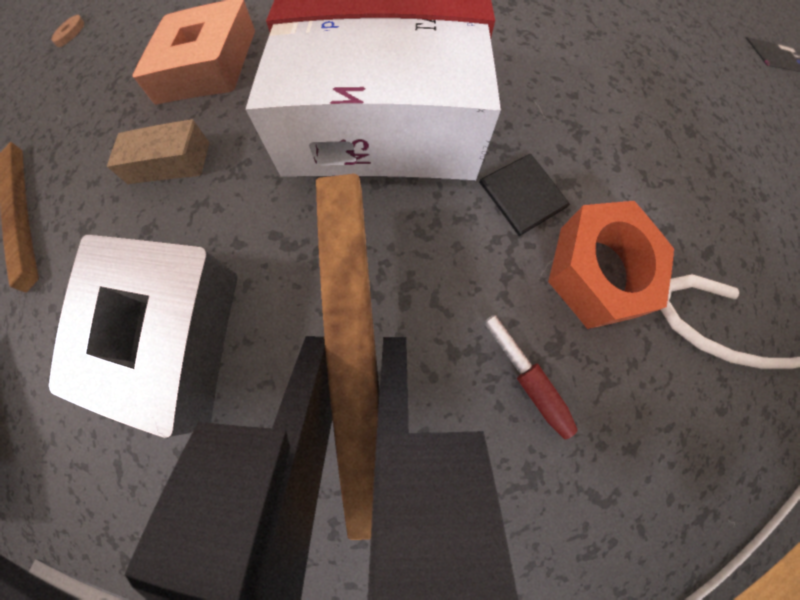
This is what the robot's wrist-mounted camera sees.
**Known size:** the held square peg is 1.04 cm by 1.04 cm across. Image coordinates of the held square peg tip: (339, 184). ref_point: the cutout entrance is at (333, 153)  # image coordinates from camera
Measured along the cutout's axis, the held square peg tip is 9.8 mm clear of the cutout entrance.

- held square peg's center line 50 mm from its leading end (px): (355, 389)
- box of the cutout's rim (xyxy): [307, 141, 356, 165]
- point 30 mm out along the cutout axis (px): (321, 261)
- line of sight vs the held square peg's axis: 63 degrees
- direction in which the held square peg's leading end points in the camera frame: [-0.10, -0.98, 0.16]
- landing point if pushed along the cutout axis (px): (343, 151)
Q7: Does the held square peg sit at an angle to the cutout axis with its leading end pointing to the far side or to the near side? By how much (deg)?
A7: near side, 1 degree
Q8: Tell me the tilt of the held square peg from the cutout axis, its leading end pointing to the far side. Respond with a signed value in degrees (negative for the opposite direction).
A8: -1
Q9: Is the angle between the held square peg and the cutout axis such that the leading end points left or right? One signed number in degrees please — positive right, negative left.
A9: -8
